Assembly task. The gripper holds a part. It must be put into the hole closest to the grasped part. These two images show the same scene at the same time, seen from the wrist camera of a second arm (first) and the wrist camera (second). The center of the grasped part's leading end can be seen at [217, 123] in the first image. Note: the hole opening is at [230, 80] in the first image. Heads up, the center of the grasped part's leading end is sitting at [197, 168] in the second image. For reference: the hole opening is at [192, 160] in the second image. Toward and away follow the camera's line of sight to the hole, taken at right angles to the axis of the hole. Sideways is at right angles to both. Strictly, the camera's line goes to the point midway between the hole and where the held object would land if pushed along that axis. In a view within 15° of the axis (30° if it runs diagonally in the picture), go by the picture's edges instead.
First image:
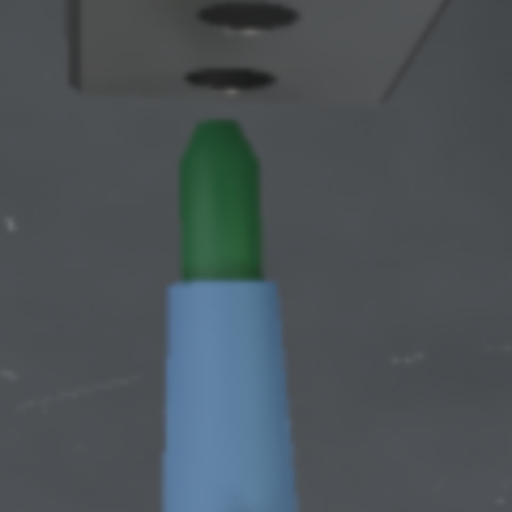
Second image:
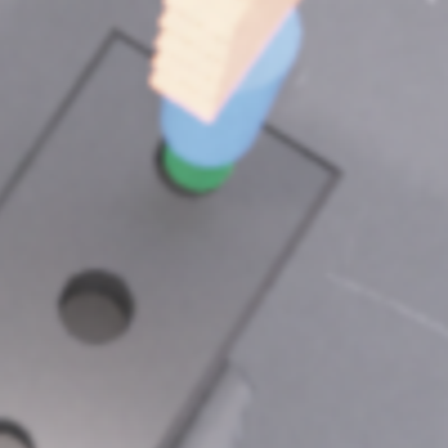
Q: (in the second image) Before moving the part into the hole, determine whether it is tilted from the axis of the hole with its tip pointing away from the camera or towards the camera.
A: Towards
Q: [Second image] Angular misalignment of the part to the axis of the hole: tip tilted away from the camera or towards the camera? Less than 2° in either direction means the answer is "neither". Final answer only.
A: Towards
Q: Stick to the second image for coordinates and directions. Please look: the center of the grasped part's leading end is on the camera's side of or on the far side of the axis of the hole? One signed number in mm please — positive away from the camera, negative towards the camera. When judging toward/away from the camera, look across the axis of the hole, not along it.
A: -2.1
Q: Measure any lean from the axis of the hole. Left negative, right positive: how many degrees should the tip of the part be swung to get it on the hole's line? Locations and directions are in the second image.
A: -3°
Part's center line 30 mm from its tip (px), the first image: [227, 430]
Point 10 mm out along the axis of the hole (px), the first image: [228, 177]
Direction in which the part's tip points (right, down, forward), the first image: [-0.02, -0.99, 0.15]
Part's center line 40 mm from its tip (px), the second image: [231, 35]
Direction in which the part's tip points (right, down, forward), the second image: [-0.01, 0.33, 0.95]
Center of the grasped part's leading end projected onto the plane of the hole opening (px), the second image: [192, 178]
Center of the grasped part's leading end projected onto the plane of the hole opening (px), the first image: [218, 74]
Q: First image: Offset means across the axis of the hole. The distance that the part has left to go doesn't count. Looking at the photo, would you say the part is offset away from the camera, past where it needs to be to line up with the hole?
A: No
